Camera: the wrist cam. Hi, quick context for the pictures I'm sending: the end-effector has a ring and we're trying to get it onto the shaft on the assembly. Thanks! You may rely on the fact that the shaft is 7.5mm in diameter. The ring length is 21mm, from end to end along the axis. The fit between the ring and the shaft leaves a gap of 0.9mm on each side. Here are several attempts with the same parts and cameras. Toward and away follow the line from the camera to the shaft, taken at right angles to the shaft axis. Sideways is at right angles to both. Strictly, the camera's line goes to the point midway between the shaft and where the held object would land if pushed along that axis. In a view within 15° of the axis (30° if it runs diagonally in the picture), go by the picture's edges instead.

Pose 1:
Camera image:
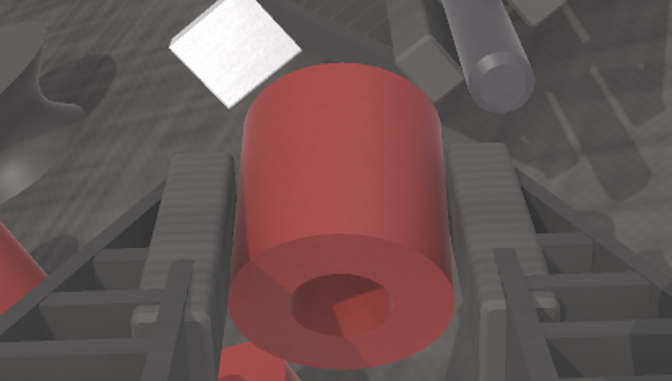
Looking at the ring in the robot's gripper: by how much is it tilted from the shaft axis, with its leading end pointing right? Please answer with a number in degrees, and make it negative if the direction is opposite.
6
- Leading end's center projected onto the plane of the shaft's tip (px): [340, 88]
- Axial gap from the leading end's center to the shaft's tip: 11.6 mm

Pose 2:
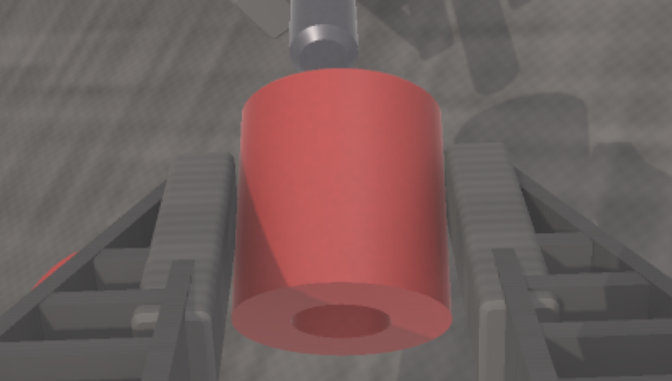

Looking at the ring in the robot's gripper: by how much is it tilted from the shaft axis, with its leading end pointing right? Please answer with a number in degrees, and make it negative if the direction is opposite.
2
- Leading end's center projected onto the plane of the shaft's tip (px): [339, 59]
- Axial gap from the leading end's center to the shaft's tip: 9.7 mm

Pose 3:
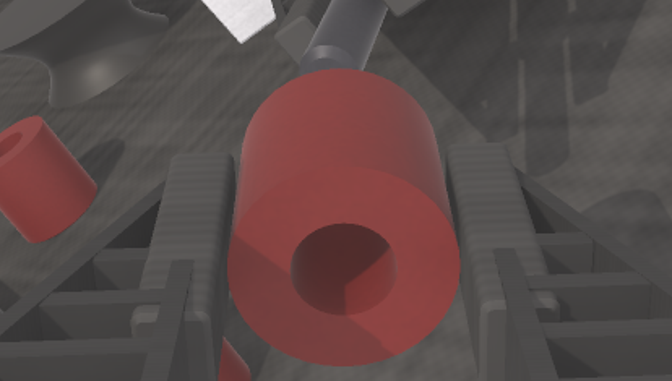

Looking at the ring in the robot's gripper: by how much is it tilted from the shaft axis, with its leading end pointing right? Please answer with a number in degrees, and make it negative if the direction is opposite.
-10
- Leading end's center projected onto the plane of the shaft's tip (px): [376, 62]
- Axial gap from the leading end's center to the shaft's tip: 21.7 mm

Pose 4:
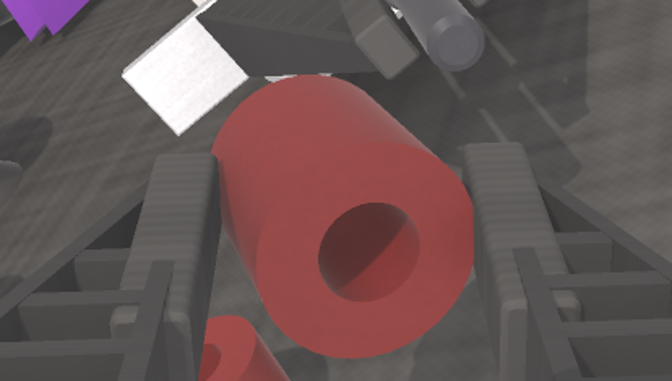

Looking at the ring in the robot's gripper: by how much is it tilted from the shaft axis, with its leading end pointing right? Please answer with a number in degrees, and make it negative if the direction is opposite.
-11
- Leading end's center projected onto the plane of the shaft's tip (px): [288, 91]
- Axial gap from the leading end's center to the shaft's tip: 26.6 mm

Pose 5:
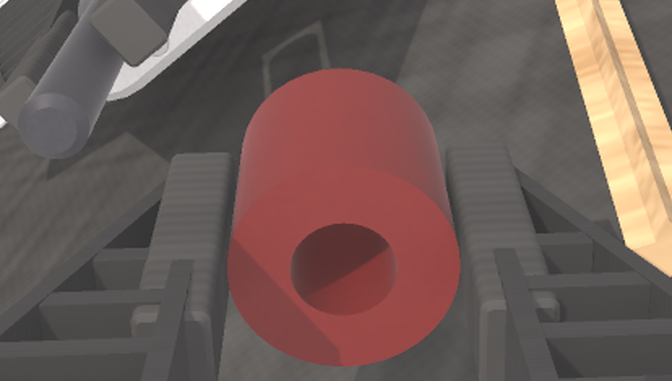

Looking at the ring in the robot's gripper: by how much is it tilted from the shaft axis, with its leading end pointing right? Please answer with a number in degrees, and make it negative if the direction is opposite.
-1
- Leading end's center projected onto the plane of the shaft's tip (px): [339, 150]
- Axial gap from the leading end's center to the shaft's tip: 1.8 mm

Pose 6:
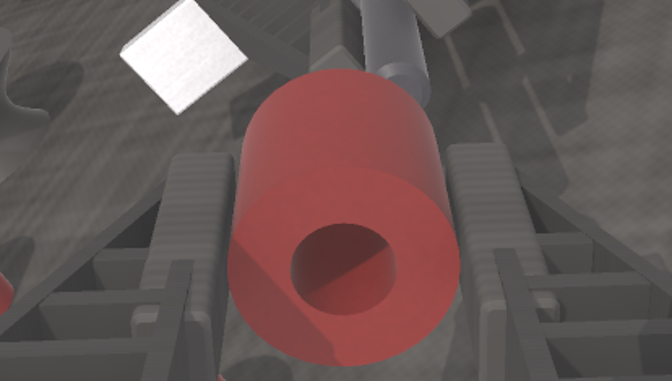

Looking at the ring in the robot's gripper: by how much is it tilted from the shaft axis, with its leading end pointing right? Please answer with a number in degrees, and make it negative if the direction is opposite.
0
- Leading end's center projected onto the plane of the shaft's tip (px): [338, 89]
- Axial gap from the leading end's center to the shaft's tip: 18.1 mm

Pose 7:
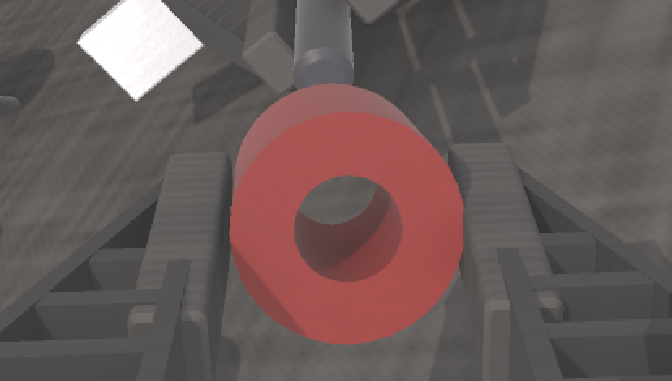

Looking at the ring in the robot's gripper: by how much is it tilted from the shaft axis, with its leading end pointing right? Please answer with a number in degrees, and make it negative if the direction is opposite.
-3
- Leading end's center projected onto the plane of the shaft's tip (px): [330, 90]
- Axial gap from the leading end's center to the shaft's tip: 23.1 mm

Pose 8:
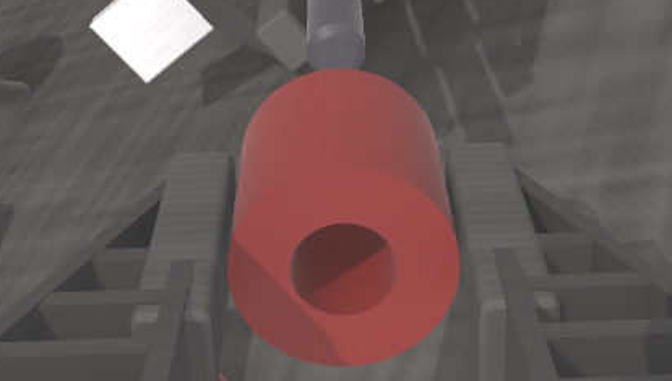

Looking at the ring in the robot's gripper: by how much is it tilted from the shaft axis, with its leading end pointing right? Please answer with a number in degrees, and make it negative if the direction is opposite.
0
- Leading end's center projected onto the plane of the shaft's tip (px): [336, 54]
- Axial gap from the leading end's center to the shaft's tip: 28.0 mm
